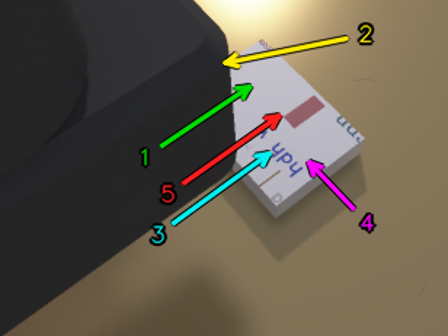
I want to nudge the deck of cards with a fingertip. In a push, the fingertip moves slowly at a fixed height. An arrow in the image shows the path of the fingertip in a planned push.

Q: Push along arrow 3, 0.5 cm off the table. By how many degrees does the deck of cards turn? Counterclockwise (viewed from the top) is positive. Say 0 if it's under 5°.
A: 18

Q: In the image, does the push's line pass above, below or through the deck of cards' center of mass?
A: Below it

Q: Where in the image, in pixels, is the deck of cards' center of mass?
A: (268, 123)
